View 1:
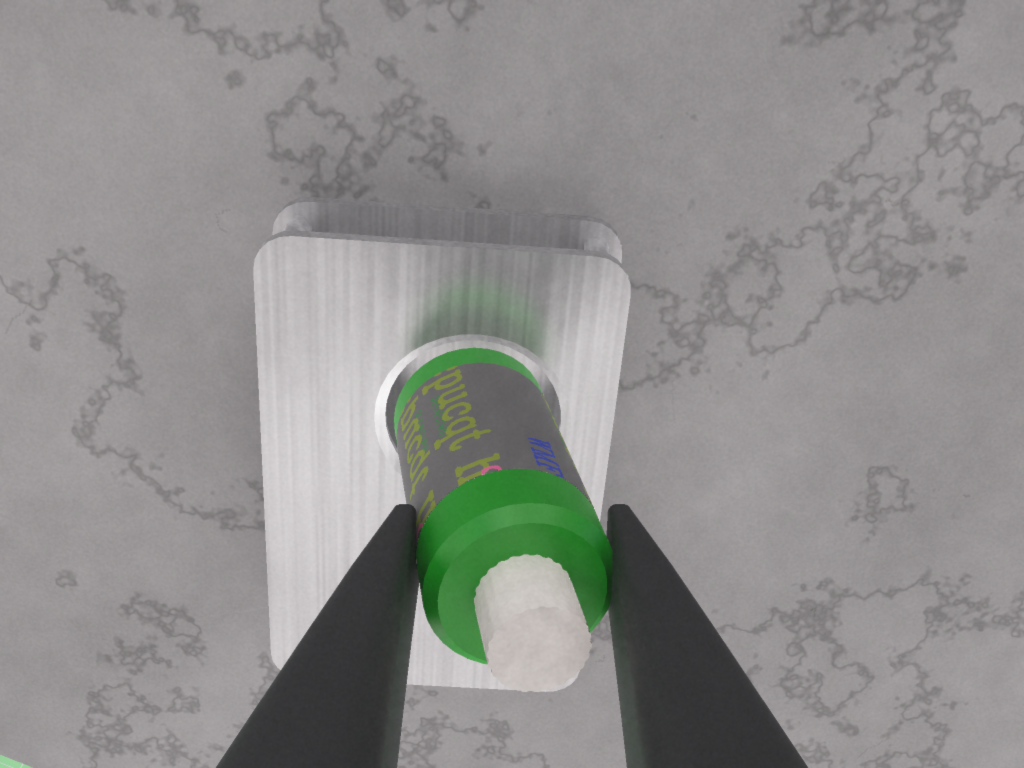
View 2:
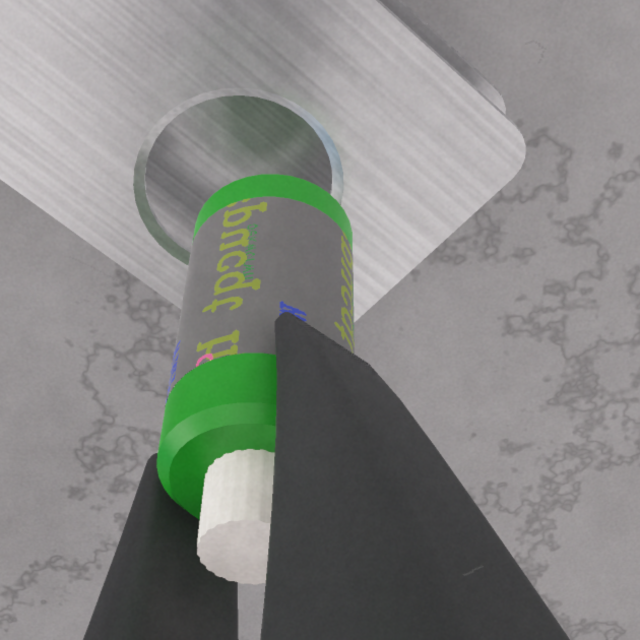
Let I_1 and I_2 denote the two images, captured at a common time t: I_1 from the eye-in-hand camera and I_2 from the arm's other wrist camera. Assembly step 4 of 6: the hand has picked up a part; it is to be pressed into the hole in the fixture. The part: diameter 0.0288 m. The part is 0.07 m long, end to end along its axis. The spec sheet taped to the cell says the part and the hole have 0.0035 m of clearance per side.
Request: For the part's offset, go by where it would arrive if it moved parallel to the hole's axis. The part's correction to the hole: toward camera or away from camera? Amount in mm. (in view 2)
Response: Toward camera, 4.6 mm.
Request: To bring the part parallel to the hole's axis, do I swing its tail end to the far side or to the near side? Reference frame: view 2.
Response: near side
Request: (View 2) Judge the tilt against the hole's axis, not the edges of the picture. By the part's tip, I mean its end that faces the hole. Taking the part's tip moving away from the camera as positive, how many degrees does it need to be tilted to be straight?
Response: 10°
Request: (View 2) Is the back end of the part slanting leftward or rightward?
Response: It slants leftward.
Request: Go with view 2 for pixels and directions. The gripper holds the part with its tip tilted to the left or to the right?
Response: The tip is tilted to the right.
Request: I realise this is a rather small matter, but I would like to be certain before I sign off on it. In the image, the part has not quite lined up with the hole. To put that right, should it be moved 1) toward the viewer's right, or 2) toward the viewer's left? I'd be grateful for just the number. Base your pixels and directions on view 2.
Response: 2
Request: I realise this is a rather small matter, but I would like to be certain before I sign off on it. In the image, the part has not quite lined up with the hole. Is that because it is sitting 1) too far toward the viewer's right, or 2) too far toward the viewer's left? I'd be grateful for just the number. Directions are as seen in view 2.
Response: 1
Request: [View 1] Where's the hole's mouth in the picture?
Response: (472, 422)
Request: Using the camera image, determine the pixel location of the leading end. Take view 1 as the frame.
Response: (468, 412)
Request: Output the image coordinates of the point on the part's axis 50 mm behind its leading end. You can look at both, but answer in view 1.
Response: (513, 563)
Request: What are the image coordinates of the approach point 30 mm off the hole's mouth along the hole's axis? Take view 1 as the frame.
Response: (467, 509)
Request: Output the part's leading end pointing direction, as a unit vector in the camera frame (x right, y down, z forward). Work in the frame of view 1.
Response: [-0.17, -0.43, 0.89]
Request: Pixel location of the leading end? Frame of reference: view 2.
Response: (273, 232)
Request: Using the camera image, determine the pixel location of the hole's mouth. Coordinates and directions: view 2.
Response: (238, 187)
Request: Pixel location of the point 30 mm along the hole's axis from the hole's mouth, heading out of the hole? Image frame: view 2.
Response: (236, 267)
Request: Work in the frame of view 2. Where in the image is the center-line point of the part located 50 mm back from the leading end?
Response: (258, 439)
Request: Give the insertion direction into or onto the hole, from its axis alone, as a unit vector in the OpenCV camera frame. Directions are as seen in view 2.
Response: [0.00, -0.49, 0.87]
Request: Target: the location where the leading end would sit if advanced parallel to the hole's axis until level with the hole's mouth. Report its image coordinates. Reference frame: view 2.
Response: (272, 208)
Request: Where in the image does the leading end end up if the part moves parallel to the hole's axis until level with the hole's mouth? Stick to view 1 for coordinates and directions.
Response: (470, 388)
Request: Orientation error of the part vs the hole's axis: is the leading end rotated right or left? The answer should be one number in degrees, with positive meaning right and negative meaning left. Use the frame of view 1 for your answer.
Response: -10
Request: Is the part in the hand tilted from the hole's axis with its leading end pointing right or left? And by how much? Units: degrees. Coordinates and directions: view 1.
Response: left, 10°
